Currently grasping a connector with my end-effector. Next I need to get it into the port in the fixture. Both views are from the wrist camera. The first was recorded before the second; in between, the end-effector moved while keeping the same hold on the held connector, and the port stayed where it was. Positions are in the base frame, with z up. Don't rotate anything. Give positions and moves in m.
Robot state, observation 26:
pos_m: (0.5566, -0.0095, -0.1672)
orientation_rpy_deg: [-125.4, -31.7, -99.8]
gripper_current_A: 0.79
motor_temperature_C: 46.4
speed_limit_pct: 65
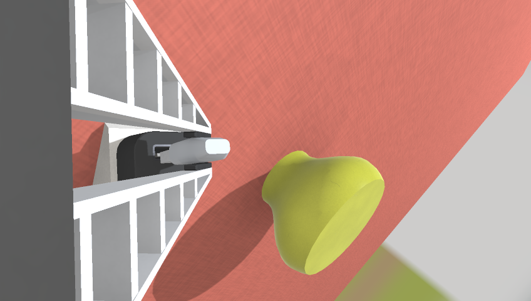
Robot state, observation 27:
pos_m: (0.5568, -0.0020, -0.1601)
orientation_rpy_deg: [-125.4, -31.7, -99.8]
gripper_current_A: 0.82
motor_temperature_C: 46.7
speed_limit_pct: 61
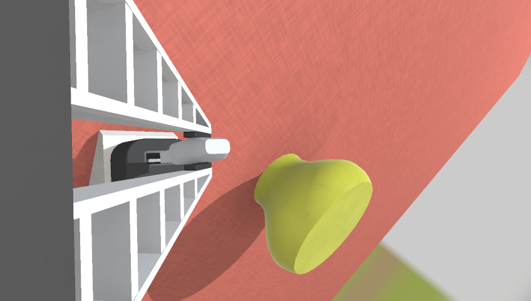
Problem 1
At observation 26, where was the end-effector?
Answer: (0.5566, -0.0095, -0.1672)

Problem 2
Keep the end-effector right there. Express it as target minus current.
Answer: (0.0000, 0.0000, 0.0000)
